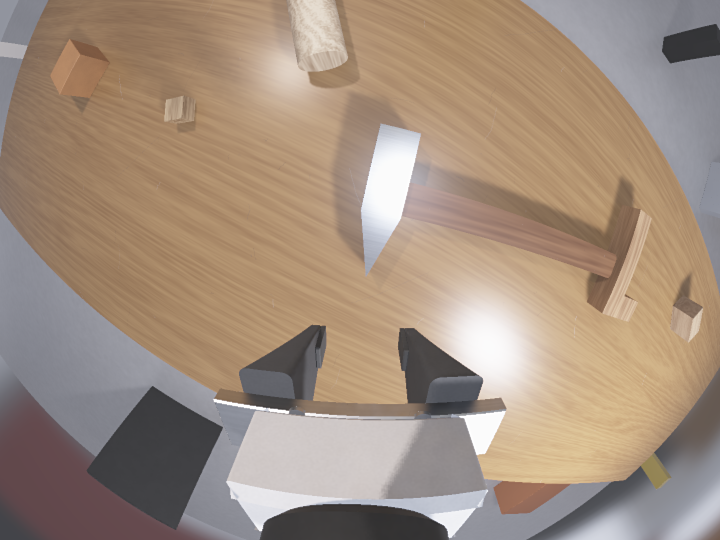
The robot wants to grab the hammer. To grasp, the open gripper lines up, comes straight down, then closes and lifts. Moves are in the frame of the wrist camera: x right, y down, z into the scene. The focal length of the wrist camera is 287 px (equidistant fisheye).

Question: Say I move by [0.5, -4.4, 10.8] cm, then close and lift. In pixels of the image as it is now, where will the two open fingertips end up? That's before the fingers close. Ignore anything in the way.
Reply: [347, 252] and [387, 254]

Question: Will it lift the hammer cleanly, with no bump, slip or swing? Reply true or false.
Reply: false
